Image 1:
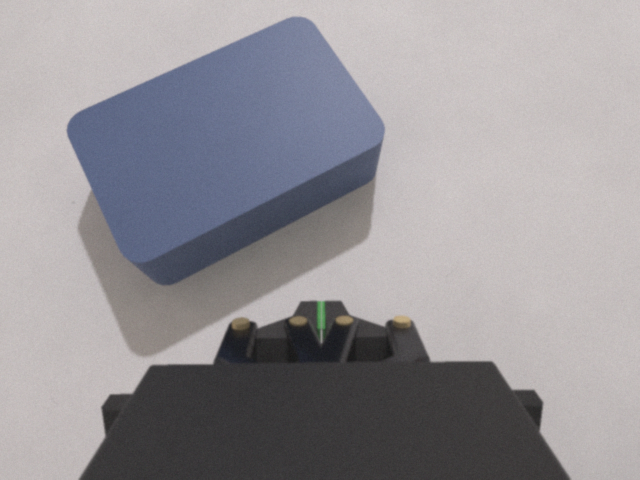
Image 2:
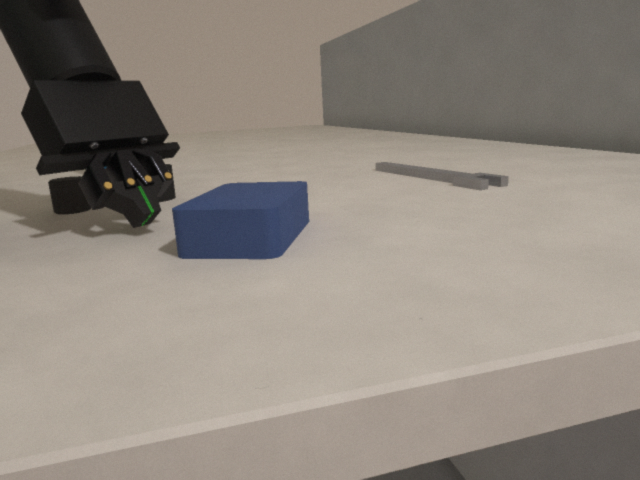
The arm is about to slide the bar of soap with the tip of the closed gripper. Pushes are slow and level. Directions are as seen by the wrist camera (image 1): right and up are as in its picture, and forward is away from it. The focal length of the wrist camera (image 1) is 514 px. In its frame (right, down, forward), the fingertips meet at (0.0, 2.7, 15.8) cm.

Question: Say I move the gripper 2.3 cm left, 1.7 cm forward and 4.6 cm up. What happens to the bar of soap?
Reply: It slides along with almost no turn.
